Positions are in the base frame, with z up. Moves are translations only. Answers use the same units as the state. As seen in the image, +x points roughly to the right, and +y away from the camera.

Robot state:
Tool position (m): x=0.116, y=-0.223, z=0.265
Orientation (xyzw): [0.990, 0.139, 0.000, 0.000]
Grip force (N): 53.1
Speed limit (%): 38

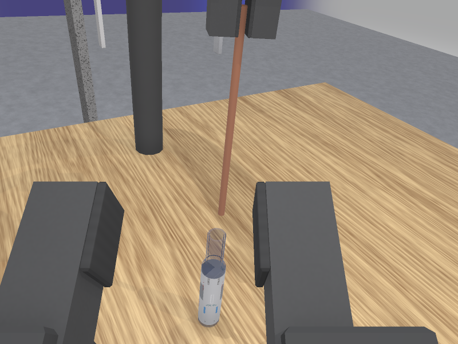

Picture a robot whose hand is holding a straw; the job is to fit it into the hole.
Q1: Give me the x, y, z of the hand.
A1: x=0.116, y=-0.223, z=0.265
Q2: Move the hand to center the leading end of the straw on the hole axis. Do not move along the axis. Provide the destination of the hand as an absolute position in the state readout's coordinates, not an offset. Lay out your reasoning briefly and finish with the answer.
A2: Now at x=0.116, y=-0.223, z=0.265
Move by x=-0.002, y=0.000, z=0.000
x: 0.116 - 0.002 = 0.114
y: -0.223 + 0.000 = -0.223
z: 0.265 + 0.000 = 0.265
=> x=0.114, y=-0.223, z=0.265
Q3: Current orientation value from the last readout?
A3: [0.990, 0.139, 0.000, 0.000]
